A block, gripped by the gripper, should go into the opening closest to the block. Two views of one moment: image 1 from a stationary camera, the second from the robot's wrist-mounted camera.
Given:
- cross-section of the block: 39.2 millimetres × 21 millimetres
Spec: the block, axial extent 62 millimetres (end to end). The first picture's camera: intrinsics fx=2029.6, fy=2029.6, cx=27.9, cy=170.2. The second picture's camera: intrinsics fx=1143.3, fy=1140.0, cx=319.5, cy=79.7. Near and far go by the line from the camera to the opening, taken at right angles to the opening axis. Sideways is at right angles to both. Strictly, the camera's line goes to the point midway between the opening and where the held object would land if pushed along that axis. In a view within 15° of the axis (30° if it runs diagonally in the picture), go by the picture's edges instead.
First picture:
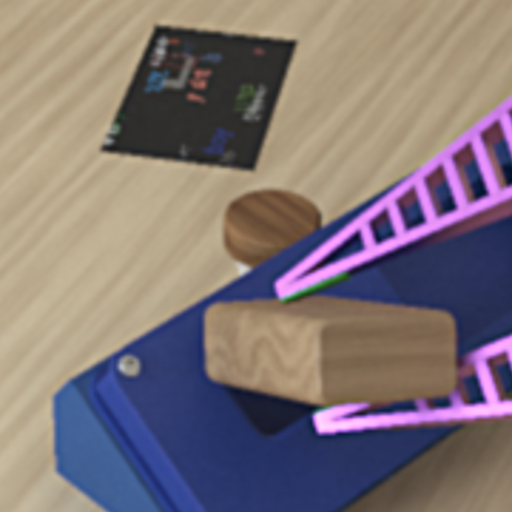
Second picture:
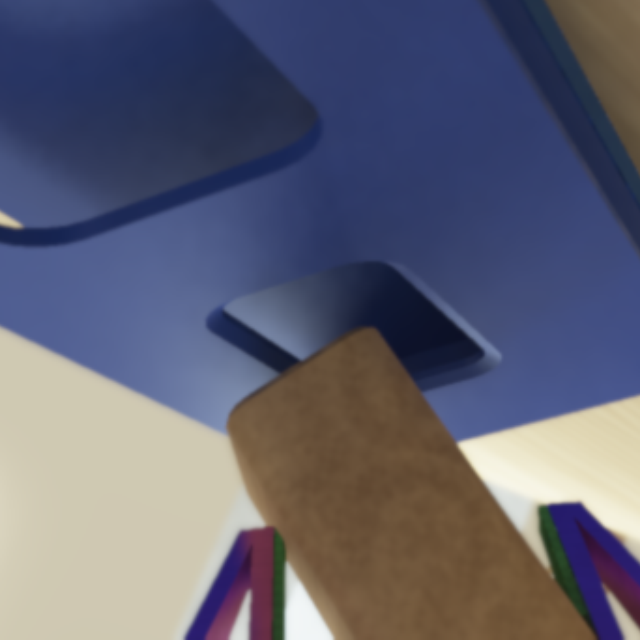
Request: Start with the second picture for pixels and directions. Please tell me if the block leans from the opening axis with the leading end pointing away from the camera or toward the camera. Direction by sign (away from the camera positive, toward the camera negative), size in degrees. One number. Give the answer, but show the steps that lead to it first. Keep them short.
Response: If it were straight, the block would be seen about 71° from end-on
It's seen about 75° from end-on
Its rear end leans 75 - 71 = 4° away from the camera, so its leading end points toward the camera
Answer: -4
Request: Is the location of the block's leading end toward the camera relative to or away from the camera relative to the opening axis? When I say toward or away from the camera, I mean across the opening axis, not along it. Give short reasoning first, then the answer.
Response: The second picture: leading end at [303, 412], opening at [363, 343]
The first picture: leading end at [269, 338], opening at [295, 372]
Let g be the gap along the axis, d the offset away from the second picture's camera, and s the offset to the right in the second picture
s ≈ -8.8 mm
In the second picture it looks 7.5 mm out along the axis: 0.93 g + 0.37 d + 0.01 s = 7.5
In the first picture it looks 0.4 mm out along the axis: 0.57 g - 0.73 d - 0.38 s = 0.4
Solving: g = 5.0 mm, d = 7.9 mm
Answer: away
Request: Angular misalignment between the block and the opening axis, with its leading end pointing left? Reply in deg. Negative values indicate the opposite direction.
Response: 26
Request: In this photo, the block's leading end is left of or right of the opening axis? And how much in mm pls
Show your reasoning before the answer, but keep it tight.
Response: Leading end at [303, 412], opening at [363, 343]
Gap along the axis ≈ 5.0 mm
Pushed straight in, it lands at [299, 375]
Its miss has a component of 68.0 px left
Scale that way ≈ 7.76 px/mm
Offset = 68.0 / 7.76 = 8.8 mm
Answer: left, 8.8 mm
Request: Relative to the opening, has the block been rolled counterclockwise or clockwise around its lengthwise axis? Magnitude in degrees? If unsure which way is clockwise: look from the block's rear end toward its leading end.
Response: clockwise, 24°
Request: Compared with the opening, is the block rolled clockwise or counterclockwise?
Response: clockwise
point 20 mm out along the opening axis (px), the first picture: [329, 345]
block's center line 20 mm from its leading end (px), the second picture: [392, 549]
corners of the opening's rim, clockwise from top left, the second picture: [207, 316], [379, 261], [496, 366], [352, 406]
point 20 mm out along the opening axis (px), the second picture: [387, 505]
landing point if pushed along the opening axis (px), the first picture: [261, 345]
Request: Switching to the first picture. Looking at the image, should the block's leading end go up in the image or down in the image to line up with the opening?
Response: down
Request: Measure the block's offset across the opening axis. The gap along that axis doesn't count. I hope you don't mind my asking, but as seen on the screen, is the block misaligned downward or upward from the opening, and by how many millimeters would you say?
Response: Upward, 11.5 mm
